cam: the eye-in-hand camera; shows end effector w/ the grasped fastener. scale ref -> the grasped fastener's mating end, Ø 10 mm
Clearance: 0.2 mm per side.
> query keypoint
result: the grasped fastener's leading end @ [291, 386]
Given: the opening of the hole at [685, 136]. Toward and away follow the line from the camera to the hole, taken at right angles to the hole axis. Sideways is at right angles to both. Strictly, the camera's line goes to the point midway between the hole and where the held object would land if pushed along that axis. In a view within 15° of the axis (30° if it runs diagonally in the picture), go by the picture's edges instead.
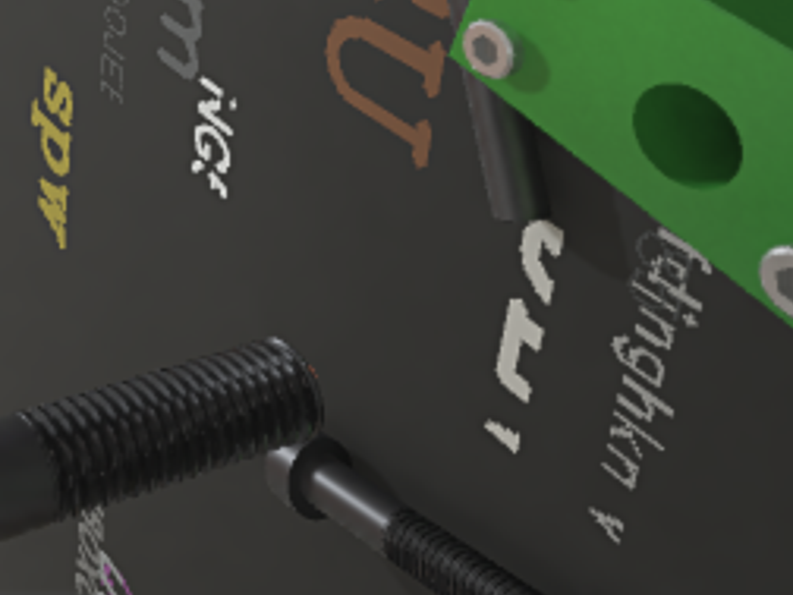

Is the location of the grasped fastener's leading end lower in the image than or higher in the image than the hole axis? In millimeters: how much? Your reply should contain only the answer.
Lower, 11.6 mm
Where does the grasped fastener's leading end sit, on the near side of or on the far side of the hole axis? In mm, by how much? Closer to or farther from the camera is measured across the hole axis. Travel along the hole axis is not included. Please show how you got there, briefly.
Leading end at [291, 386], hole at [685, 136]
Gap along the axis ≈ 36.4 mm
Pushed straight in, it lands at [559, 302]
Its miss has a component of 197.2 px to the far side
Scale that way ≈ 7.89 px/mm
Offset = 197.2 / 7.89 = 25.0 mm
Final answer: Far side, 25.0 mm
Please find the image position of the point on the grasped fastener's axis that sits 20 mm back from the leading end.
[121, 439]
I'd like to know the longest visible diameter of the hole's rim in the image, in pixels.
125 px
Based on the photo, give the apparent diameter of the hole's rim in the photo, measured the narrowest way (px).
89 px
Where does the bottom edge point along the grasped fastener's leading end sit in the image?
[312, 437]
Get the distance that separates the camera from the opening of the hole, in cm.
14.3 cm
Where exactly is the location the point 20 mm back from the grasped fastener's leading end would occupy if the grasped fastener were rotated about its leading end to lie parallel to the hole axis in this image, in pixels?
[121, 439]
